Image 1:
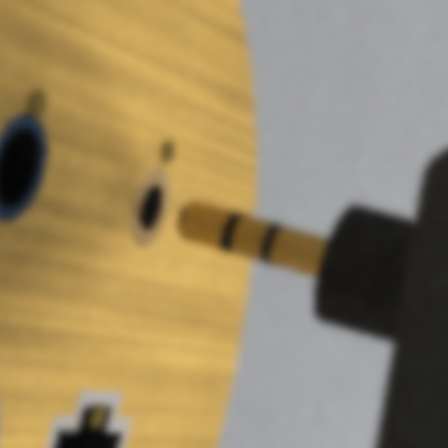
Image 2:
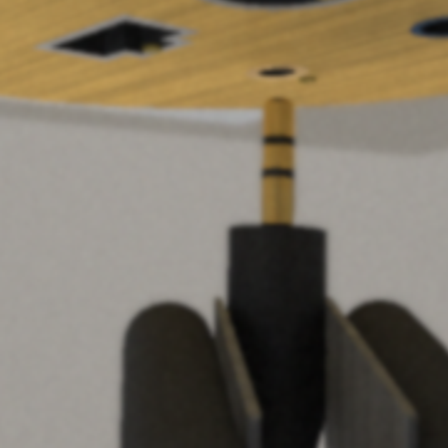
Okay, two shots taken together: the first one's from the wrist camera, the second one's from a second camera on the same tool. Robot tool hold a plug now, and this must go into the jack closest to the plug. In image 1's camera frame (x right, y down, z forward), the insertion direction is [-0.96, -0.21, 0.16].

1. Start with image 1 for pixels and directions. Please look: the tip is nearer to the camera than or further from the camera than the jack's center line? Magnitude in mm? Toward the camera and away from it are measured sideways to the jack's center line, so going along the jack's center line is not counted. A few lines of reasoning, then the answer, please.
Image 1: tip at (183, 218), jack at (150, 207)
Image 2: tip at (279, 100), jack at (277, 72)
Let g be the gap along the axis, d the offset away from image 1's camera, and s the offset downward in image 1
s ≈ 0.3 mm
In image 1 it looks 2.8 mm out along the axis: 0.91 g + 0.42 d = 2.8
In image 2 it looks 0.1 mm across the axis (right is positive): -0.72 d - 0.7 s = 0.1
Solving: g = 3.3 mm, d = -0.4 mm
Answer: nearer, 0.4 mm
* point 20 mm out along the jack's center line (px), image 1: (373, 258)
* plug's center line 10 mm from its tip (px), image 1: (294, 250)
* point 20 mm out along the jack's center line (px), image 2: (286, 256)
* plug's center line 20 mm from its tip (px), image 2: (276, 287)
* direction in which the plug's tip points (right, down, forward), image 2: [0.05, -0.96, 0.28]
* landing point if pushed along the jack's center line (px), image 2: (277, 71)
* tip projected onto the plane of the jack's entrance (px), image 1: (148, 210)
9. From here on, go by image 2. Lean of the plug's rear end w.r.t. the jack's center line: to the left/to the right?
left
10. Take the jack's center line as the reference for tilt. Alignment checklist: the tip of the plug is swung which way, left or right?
right
